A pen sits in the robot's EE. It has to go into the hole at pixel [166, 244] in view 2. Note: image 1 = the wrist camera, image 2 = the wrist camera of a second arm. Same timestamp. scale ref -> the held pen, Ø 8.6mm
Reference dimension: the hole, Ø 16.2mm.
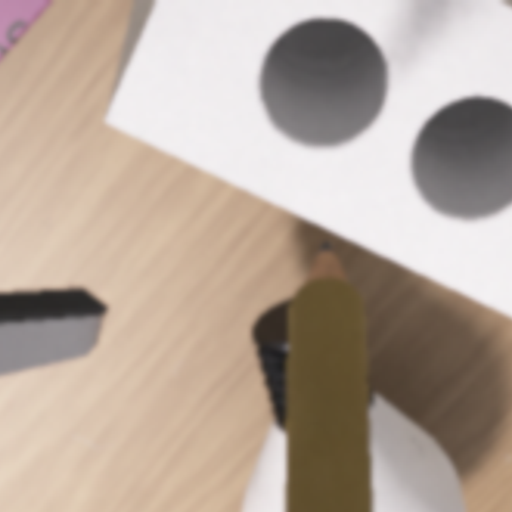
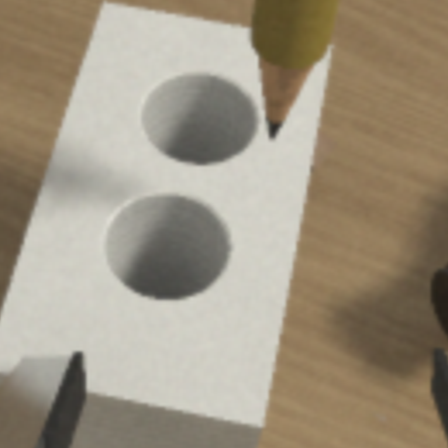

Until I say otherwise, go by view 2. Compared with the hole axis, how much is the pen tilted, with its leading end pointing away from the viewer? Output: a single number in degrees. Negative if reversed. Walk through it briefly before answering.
If it were straight, the pen would be seen about 37° from end-on
It's seen about 37° from end-on
Its tail end leans 37 - 37 = 0°
Final answer: 0
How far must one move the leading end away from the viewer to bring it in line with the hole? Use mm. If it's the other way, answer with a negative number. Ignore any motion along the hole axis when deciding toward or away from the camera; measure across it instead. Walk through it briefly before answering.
View 2: leading end at (272, 136), hole at (166, 244)
View 1: leading end at (326, 244), hole at (324, 84)
Let g be the gap along the axis, d the offset away from view 2's camera, and s the offset to the right in view 2
s ≈ 11.3 mm
In view 2 it looks 13.6 mm out along the axis: 0.53 g + 0.85 d - 0.06 s = 13.6
In view 1 it looks 0.1 mm across the axis (right is positive): 0.92 d - 0.39 s = 0.1
Solving: g = 19.1 mm, d = 4.9 mm
Final answer: -4.9
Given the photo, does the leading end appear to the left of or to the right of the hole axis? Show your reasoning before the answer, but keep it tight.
Leading end at (272, 136), hole at (166, 244)
Gap along the axis ≈ 19.2 mm
Pushed straight in, it lands at (256, 223)
Its miss has a component of 86.3 px to the right
Scale that way ≈ 7.63 px/mm
Offset = 86.3 / 7.63 = 11.3 mm
Final answer: Right
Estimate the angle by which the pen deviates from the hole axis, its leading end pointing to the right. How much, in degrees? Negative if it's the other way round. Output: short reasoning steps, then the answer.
Leading end at (272, 136)
20 mm back along its center line: (292, 24)
If it were straight, that would be at (292, 24)
The difference has a component of 0.0 px to the left
At about 9.49 px/mm, that's 0.0 / 9.49 = 0.0 mm
Its tail end leans asin(0.0 / 20) = 0° that way
Final answer: 0
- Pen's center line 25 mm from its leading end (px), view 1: (327, 343)
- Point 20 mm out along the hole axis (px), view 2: (172, 153)
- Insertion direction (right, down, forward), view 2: [-0.06, 0.48, 0.88]
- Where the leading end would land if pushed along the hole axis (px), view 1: (325, 179)
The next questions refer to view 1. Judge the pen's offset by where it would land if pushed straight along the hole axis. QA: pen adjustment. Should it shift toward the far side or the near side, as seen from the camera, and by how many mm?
Near side, 12.3 mm
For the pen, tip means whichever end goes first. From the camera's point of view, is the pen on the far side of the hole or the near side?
The far side
